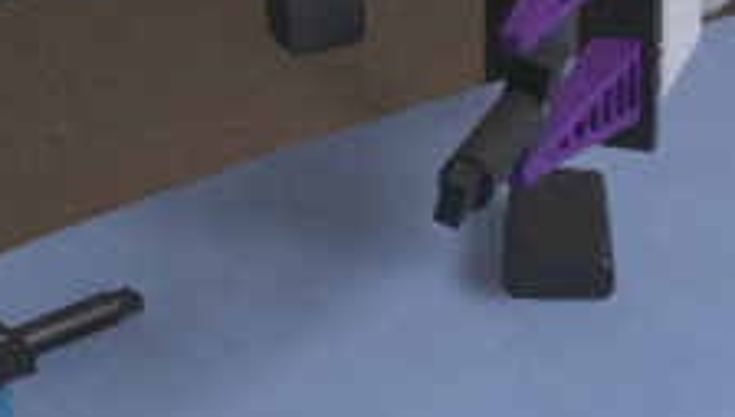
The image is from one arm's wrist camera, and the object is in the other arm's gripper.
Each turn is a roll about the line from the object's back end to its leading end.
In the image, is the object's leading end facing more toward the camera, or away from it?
toward
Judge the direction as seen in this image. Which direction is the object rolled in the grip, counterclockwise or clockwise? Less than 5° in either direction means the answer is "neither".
clockwise
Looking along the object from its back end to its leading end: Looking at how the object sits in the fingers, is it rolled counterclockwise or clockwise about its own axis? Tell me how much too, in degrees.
counterclockwise, 18°
